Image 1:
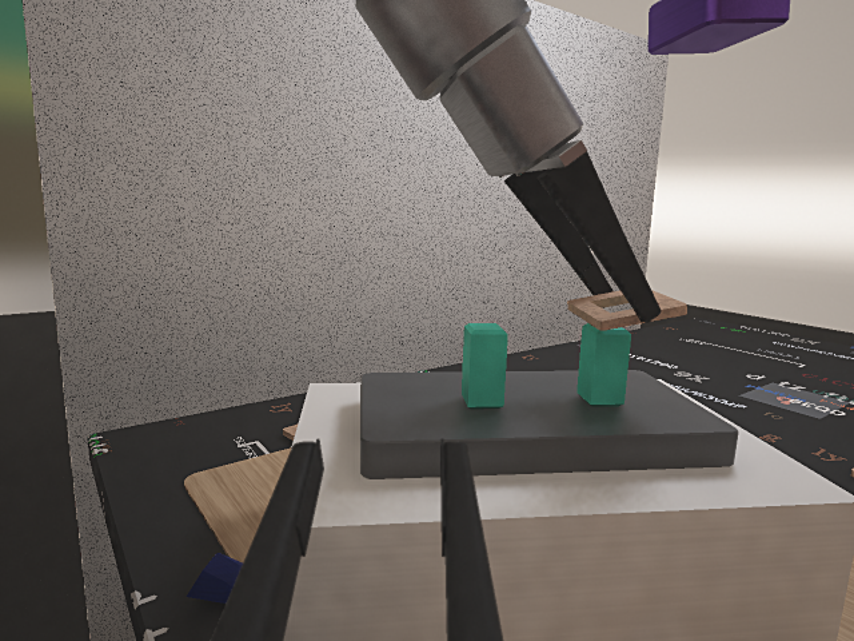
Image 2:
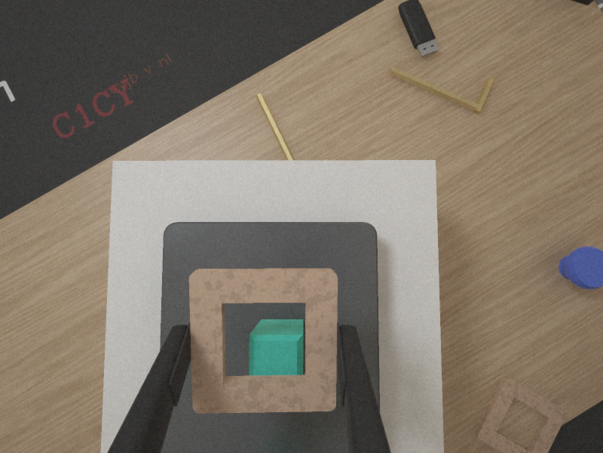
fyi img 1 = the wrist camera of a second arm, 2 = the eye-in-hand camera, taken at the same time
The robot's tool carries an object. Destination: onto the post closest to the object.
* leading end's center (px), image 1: (623, 311)
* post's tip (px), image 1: (606, 326)
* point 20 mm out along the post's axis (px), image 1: (609, 290)
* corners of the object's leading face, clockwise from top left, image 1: (566, 309), (643, 295), (689, 314), (600, 331)
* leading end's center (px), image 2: (265, 337)
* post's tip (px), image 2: (275, 363)
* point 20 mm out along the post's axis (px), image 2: (270, 380)
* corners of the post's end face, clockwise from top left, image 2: (254, 341), (297, 341), (297, 385), (253, 385)
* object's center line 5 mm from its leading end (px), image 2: (264, 343)
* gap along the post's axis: 8 mm
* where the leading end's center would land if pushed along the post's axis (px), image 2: (267, 333)
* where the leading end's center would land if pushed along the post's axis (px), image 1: (622, 325)
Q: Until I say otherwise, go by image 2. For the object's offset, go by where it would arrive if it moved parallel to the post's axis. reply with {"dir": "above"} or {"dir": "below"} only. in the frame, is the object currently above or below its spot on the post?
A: {"dir": "above"}
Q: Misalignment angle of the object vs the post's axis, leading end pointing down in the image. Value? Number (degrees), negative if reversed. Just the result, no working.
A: -11
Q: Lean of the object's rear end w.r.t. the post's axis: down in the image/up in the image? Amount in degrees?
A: down, 11°
